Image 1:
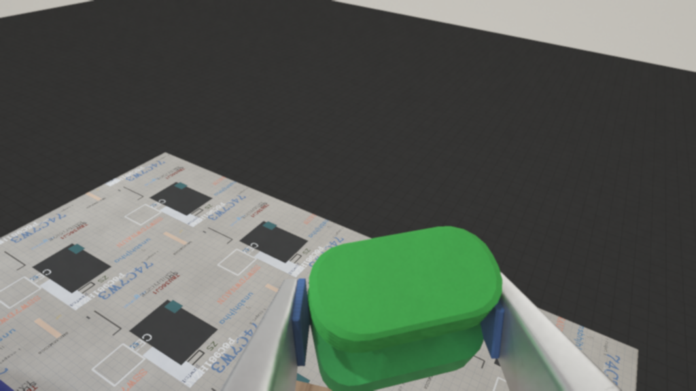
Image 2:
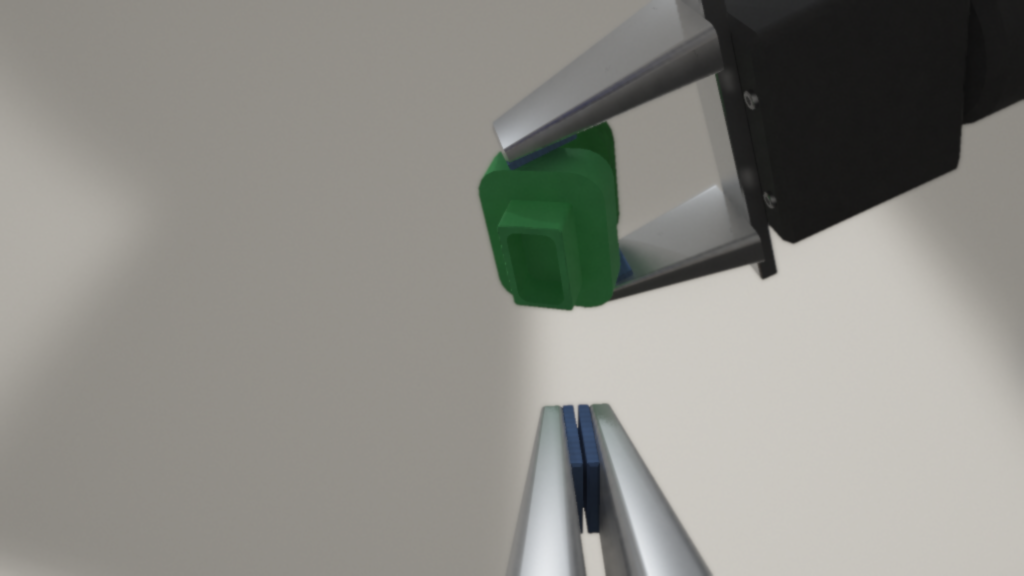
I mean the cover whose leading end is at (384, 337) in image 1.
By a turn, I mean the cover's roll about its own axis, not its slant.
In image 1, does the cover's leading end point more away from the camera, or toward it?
away
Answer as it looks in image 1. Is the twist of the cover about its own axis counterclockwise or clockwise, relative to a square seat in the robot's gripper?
counterclockwise
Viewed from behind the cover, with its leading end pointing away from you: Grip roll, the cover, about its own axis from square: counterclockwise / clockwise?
counterclockwise
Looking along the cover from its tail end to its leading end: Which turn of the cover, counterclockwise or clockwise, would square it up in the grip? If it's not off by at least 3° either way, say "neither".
clockwise
